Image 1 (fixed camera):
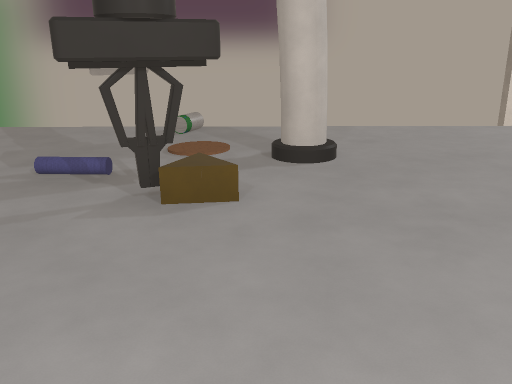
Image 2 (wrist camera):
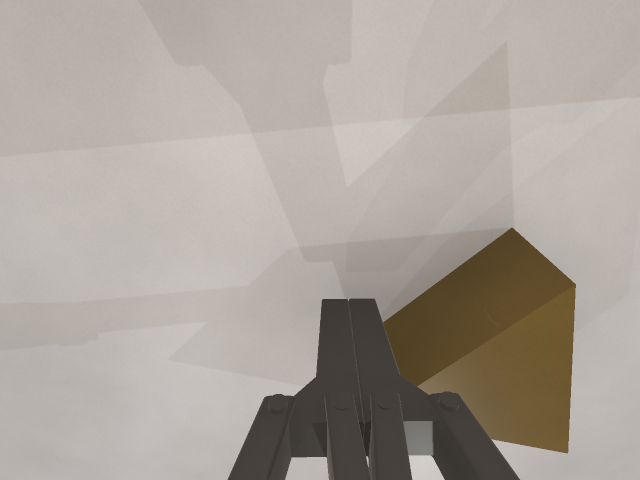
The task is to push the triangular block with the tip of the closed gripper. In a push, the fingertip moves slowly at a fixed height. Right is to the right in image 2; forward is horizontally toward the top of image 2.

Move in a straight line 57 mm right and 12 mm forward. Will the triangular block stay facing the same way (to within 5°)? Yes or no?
No

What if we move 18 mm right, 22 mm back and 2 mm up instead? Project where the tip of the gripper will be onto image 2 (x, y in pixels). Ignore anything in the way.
(394, 364)

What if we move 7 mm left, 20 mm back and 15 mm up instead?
(328, 389)

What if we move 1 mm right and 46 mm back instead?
(346, 403)
